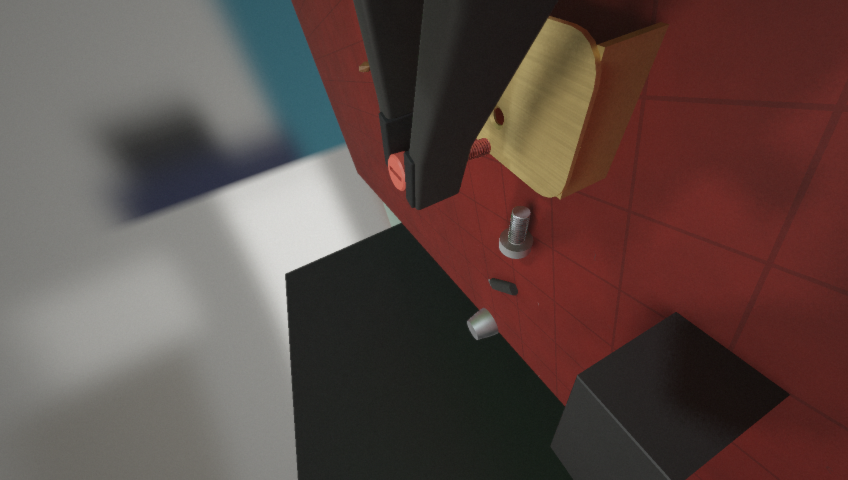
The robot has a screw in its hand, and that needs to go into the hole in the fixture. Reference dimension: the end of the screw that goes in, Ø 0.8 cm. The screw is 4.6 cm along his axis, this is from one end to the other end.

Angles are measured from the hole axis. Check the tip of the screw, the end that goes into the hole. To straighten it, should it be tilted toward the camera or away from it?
Toward the camera

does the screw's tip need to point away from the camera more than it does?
no

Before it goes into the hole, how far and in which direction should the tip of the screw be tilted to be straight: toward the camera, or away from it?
8° toward the camera

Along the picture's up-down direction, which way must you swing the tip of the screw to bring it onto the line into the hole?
Upward

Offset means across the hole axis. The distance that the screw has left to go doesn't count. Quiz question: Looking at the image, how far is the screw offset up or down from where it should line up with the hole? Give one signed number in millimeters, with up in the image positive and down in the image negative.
-10.4 mm

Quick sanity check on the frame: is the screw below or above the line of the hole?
Below

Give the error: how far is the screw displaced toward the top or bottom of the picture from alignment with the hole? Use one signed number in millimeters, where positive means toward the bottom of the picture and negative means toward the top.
+10.4 mm

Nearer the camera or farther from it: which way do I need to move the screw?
Farther from it.
